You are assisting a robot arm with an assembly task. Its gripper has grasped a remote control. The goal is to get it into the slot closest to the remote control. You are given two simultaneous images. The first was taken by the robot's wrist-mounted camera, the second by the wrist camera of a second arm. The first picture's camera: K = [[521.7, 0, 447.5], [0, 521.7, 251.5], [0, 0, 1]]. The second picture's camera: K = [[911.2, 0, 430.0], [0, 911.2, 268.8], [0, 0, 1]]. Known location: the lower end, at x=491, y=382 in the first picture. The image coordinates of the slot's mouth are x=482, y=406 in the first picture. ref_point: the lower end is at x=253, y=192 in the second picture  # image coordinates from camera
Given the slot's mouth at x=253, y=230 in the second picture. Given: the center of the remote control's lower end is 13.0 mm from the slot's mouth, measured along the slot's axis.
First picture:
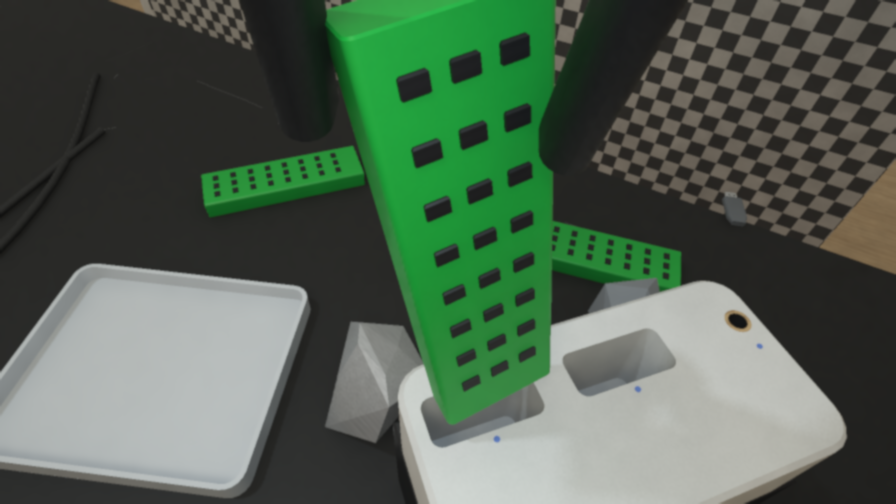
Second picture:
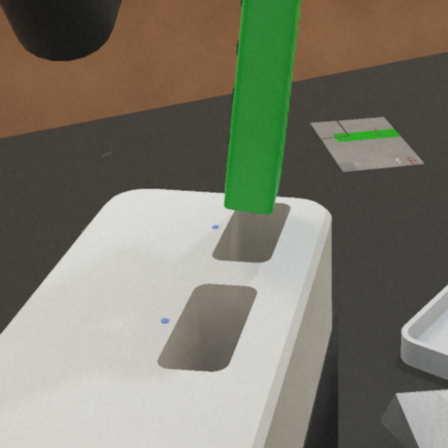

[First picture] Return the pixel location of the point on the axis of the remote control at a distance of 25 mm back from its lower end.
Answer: x=484, y=332

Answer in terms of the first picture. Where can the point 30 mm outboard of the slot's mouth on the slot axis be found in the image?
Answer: x=492, y=358

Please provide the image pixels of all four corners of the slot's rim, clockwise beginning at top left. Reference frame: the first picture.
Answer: x=417, y=401, x=525, y=366, x=548, y=411, x=434, y=451

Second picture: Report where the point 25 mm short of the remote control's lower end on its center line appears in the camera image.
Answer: x=262, y=104

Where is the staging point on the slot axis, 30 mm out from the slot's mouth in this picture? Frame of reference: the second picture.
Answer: x=248, y=132

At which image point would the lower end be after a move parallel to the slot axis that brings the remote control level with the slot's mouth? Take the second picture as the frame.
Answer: x=255, y=233

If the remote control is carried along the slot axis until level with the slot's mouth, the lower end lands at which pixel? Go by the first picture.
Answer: x=487, y=401

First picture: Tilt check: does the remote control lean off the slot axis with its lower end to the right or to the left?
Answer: Right

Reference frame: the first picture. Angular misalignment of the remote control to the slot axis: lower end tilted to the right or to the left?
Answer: Right

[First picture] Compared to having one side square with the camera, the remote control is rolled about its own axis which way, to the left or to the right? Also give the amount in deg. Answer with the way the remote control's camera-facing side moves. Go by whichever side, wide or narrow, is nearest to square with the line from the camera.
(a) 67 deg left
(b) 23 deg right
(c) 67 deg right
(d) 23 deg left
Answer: b

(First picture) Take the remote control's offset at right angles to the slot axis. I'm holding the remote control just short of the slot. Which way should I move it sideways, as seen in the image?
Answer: Left.

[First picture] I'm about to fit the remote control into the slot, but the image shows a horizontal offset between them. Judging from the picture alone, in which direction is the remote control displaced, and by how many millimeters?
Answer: Right, 1.1 mm.

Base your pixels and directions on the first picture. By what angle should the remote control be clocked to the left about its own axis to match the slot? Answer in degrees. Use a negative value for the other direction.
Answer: 6

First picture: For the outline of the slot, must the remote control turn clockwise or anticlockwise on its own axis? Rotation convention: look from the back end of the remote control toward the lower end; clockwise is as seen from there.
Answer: Clockwise

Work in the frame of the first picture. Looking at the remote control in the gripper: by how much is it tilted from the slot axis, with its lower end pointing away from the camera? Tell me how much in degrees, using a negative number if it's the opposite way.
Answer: -1

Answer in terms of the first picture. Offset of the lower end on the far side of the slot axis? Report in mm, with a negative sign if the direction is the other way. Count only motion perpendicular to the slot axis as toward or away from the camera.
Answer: 1.9

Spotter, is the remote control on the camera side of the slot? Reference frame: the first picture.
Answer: No

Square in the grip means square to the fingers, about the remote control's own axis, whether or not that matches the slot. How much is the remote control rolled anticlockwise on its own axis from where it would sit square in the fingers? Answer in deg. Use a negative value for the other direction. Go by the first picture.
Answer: 29

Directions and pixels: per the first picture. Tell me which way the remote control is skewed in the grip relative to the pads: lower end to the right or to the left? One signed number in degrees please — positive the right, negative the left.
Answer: 14

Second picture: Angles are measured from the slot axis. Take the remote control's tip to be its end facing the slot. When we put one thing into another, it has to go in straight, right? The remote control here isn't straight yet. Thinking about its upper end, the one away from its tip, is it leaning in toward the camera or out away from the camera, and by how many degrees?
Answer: Out away from the camera, 6 degrees.

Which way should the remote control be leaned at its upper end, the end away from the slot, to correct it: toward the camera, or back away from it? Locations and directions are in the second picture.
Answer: Toward the camera
